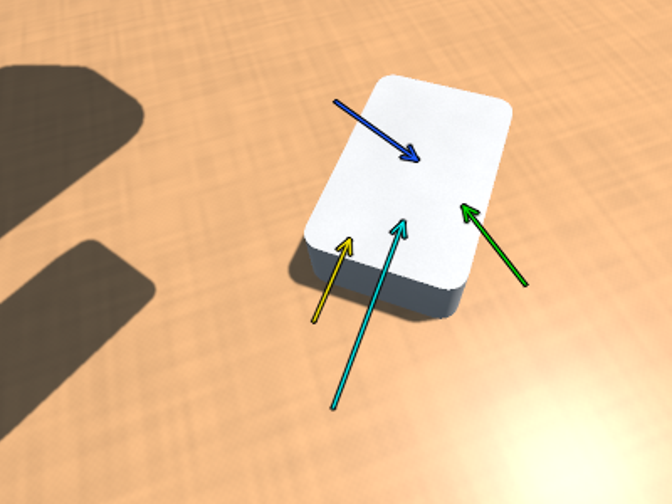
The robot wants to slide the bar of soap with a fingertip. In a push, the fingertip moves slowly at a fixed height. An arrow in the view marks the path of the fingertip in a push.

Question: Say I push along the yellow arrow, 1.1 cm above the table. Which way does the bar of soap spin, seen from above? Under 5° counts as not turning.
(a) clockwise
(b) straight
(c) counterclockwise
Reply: a
